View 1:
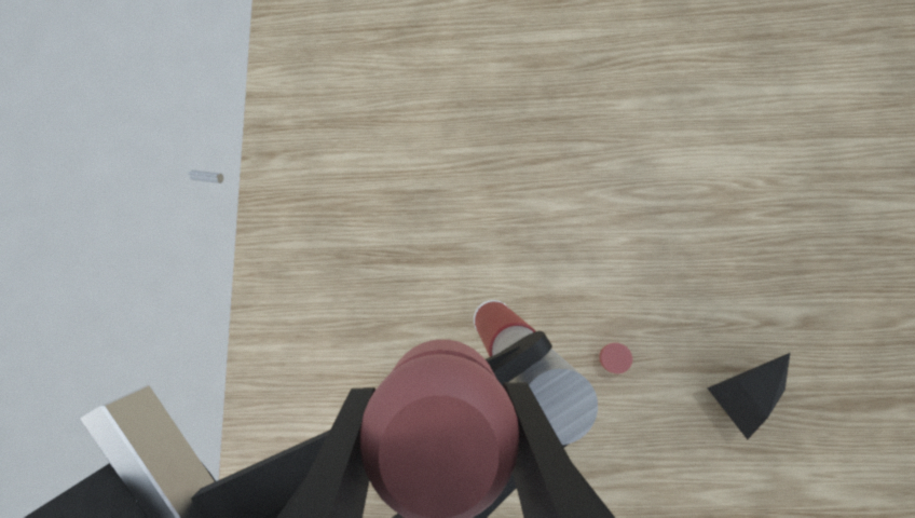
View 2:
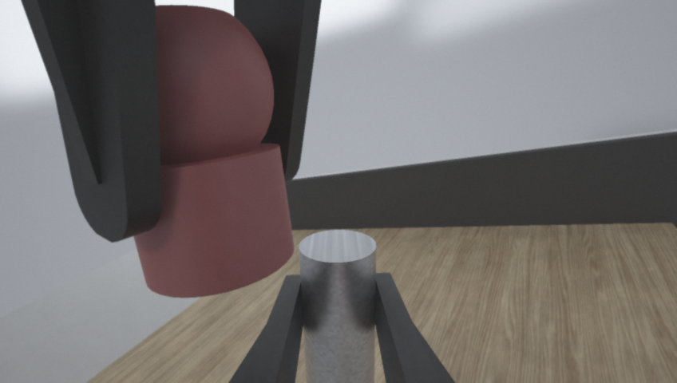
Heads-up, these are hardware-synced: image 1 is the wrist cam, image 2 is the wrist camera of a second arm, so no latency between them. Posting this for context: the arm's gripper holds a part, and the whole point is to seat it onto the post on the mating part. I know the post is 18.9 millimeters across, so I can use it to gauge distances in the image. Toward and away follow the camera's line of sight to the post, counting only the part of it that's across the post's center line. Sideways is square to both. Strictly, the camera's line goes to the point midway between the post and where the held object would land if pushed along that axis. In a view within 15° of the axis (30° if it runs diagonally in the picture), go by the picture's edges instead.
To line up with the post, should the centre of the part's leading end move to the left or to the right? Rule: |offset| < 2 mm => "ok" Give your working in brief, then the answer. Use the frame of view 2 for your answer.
Leading end at (224, 260), post at (337, 244)
Gap along the axis ≈ 7.3 mm
Pushed straight on, it lands at (228, 295)
Its miss has a component of 109.7 px to the left
Scale that way ≈ 4.69 px/mm
Offset = 109.7 / 4.69 = 23.4 mm
Answer: right
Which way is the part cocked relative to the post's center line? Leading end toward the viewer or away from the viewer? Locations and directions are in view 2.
toward
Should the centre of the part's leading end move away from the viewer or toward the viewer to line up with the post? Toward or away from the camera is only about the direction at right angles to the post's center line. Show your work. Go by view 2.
View 2: leading end at (224, 260), post at (337, 244)
View 1: leading end at (442, 394), post at (560, 406)
Let g be the gap along the axis, d the offset away from view 2's camera, and s the offset to the right in view 2
s ≈ -23.4 mm
In view 2 it looks -2.4 mm out along the axis: 0.91 g + 0.41 d + 0.06 s = -2.4
In view 1 it looks -19.6 mm across the axis (right is positive): 1.0 d + 0.06 s = -19.6
Solving: g = 7.1 mm, d = -18.2 mm
Answer: away
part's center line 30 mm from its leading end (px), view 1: (440, 435)
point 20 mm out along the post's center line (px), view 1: (585, 439)
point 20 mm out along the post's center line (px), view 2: (335, 164)
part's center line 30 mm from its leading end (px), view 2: (189, 87)
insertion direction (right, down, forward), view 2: [0.02, 0.96, 0.27]
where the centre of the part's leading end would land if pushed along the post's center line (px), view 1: (442, 385)
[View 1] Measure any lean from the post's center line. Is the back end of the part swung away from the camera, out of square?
No
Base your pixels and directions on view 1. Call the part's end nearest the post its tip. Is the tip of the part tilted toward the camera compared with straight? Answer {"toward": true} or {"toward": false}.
{"toward": false}
